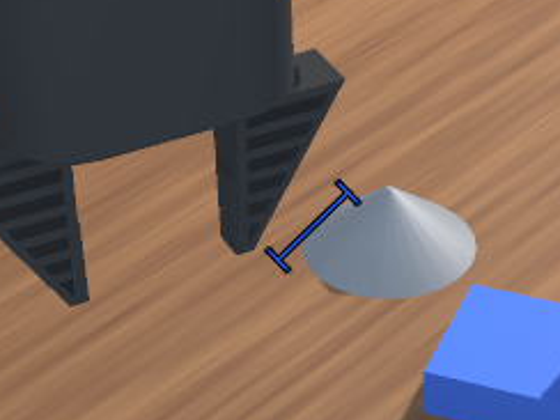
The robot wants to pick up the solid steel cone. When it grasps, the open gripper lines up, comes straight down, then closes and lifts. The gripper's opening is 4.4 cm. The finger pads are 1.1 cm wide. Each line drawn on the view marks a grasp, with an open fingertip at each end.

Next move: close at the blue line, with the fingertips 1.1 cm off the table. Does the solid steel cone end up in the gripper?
No.
